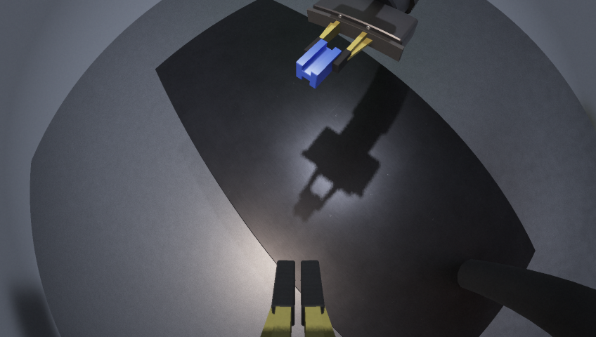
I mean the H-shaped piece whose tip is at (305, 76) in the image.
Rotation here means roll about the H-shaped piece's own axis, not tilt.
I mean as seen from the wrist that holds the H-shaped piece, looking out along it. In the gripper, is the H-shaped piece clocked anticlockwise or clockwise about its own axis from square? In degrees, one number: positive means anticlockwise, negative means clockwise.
10

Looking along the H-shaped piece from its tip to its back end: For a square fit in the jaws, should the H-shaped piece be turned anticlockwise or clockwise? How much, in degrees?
Anticlockwise, 10 degrees
